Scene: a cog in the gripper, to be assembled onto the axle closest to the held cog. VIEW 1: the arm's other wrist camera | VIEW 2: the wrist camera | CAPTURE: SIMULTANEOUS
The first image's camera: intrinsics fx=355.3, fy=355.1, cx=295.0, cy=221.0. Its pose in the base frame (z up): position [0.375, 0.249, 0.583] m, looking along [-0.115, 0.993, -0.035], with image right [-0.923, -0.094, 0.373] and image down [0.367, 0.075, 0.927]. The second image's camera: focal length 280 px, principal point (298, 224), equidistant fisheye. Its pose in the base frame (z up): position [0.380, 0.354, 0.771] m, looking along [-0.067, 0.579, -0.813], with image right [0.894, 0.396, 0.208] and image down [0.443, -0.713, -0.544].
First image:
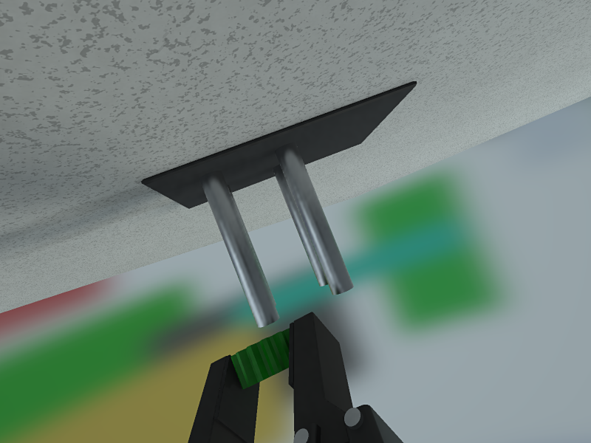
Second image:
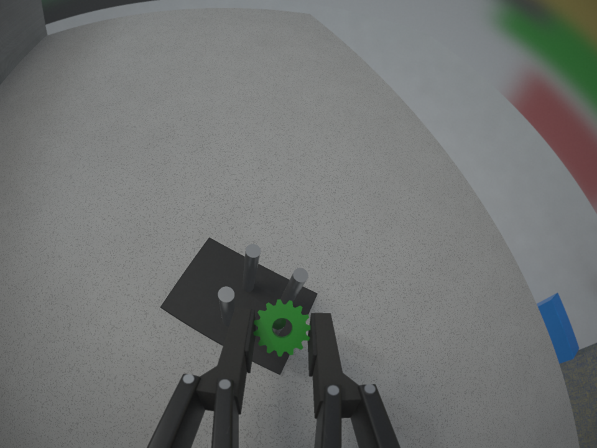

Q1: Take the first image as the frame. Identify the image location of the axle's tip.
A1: (268, 322)
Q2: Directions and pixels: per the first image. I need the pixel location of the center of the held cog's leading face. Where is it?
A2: (265, 340)
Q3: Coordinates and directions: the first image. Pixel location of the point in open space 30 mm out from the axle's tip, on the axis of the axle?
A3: (295, 390)
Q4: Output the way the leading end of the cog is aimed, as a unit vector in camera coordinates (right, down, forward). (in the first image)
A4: [-0.41, -0.85, 0.32]
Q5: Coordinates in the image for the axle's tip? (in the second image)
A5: (277, 321)
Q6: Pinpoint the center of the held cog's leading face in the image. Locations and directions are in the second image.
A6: (282, 327)
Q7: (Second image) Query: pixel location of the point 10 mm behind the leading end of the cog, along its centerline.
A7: (282, 327)
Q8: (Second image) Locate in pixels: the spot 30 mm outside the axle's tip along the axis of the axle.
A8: (286, 307)
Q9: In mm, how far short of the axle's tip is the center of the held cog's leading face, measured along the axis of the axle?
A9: 5.8 mm
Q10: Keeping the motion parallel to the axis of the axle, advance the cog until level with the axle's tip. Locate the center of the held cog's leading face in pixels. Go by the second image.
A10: (280, 329)
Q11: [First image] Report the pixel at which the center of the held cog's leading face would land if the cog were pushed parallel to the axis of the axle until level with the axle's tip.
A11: (260, 327)
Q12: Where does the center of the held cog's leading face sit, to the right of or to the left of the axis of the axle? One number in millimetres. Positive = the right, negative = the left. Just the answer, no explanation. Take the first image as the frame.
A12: -3.8
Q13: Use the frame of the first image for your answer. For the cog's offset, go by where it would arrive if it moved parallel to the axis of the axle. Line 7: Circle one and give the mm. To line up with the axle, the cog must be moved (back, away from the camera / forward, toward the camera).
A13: Back, away from the camera, 3.1 mm
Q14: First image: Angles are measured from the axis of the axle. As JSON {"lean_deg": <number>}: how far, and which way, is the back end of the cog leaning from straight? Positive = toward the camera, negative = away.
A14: {"lean_deg": 17.2}
